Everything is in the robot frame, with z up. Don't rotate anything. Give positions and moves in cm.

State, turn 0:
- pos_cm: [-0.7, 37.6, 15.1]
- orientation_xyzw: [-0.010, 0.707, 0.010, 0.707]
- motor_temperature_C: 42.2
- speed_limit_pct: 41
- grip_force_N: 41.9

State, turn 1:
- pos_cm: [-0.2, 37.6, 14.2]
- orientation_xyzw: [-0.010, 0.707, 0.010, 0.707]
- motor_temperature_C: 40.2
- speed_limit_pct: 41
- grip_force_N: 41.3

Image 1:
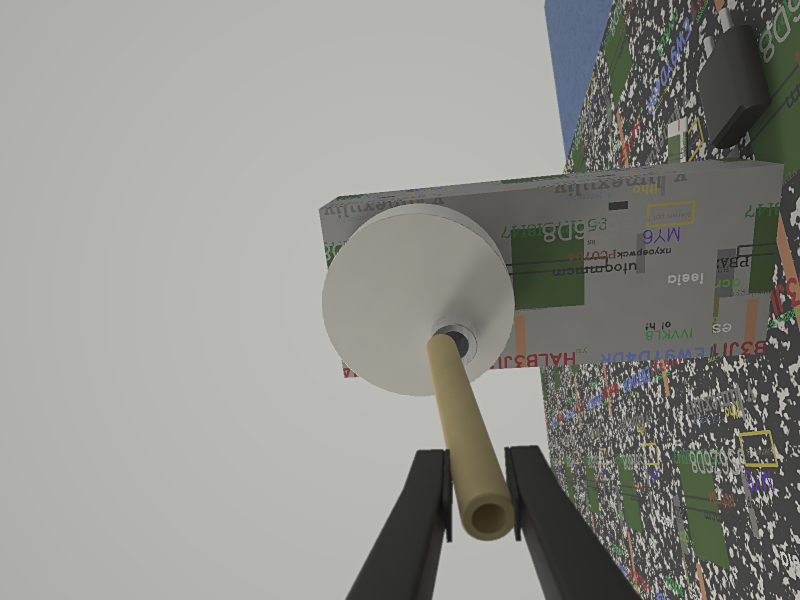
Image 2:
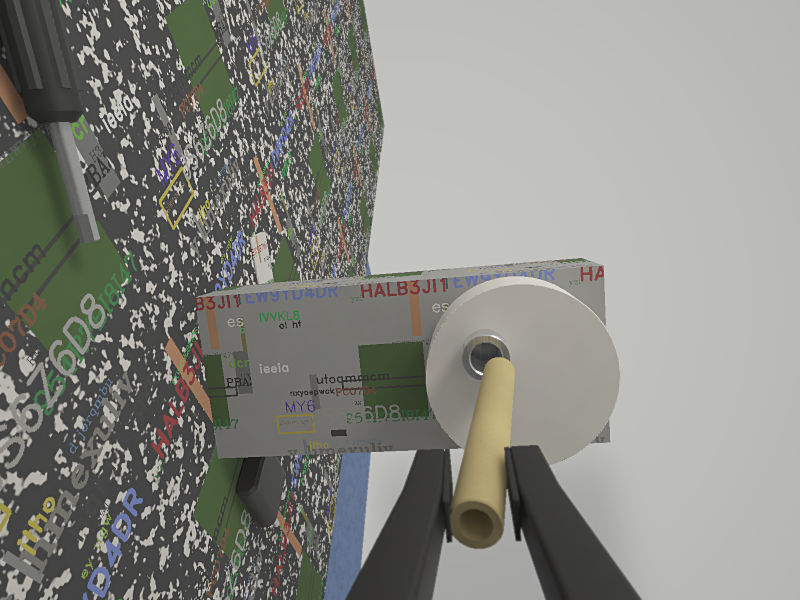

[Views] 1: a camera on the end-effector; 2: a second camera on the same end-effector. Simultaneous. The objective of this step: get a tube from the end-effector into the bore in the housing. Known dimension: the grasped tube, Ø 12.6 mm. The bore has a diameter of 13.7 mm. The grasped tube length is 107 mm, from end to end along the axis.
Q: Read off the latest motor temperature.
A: 40.2 C

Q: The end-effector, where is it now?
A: [-0.2, 37.6, 14.2]
